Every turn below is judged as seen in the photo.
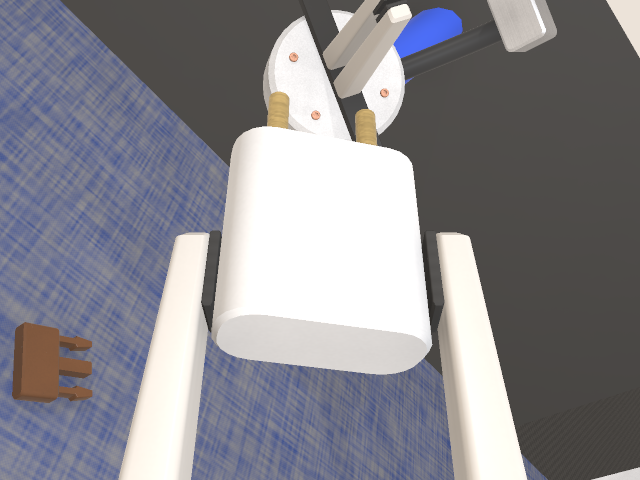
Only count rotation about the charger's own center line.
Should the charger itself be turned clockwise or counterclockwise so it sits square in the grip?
Counterclockwise
